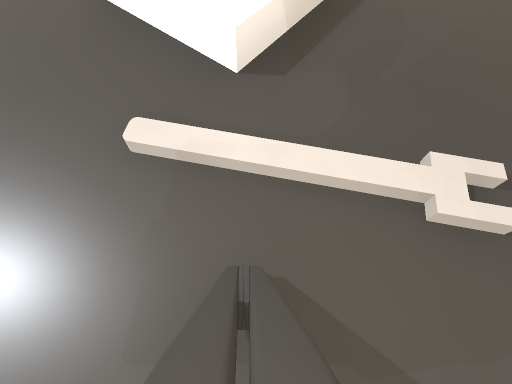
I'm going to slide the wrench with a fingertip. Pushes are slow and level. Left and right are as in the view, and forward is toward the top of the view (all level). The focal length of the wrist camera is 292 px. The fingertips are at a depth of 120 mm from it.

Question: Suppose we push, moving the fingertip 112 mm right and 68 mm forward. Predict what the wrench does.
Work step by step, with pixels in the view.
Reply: The push goes from (244, 277) to (455, 149).
In the view, it goes mostly right.
The center of mass is at (327, 167).
The push's line passes below the center of mass.
Pushing right, below the center of mass, turns it counterclockwise.
Answer: It slides, and turns counterclockwise by about 20° (seen from above).
